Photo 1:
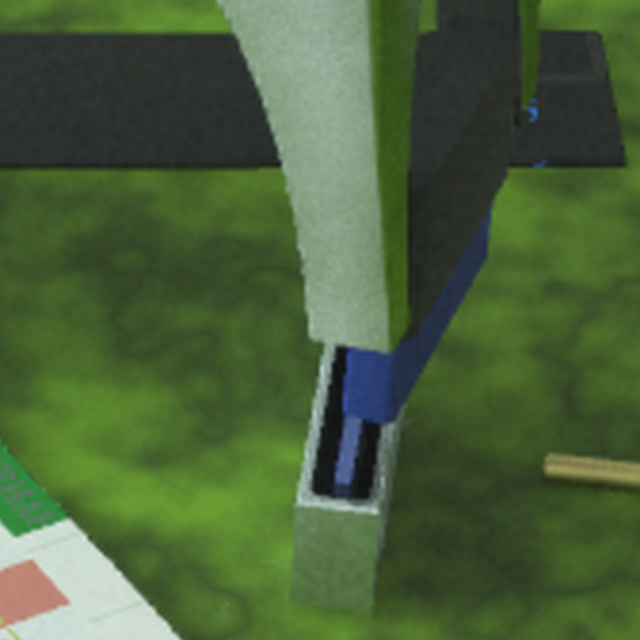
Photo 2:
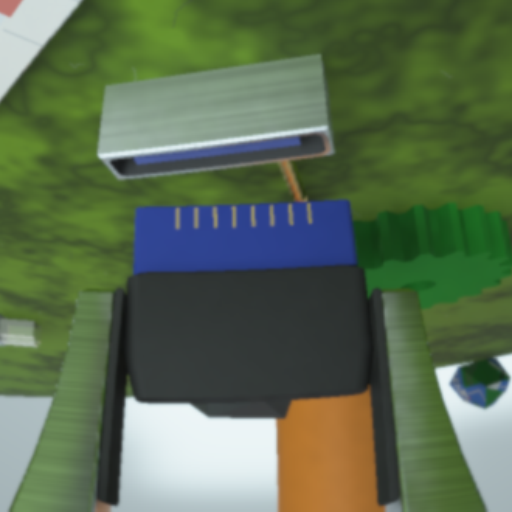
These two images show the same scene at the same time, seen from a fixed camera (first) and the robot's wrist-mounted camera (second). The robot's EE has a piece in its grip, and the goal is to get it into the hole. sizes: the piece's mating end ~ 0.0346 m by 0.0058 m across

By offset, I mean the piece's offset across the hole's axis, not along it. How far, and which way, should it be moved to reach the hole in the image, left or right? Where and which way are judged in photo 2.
4.4 mm left

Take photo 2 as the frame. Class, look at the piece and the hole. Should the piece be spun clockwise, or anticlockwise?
anticlockwise

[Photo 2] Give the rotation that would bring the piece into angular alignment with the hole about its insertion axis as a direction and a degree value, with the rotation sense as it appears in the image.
anticlockwise 12.7 deg

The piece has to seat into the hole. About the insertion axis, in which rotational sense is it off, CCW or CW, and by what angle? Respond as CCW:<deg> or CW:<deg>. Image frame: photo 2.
CW:12.7

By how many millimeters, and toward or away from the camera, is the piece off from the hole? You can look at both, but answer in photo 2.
4.8 mm away from the camera.
